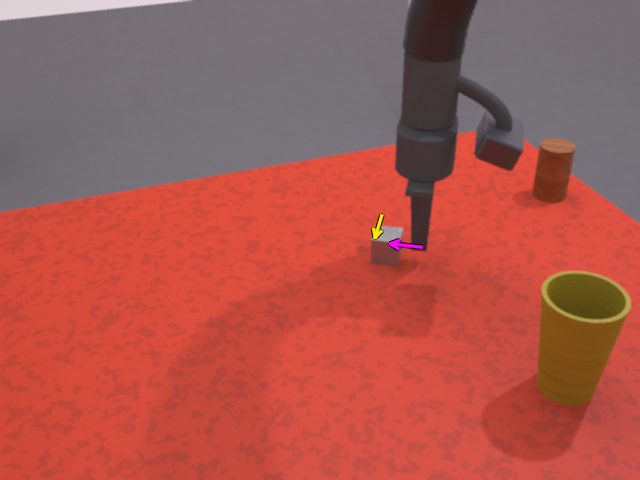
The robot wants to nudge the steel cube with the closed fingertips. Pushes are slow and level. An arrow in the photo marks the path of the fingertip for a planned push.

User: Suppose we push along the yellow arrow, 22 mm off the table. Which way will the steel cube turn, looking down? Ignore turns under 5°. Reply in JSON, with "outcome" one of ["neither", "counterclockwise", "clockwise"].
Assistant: {"outcome": "counterclockwise"}
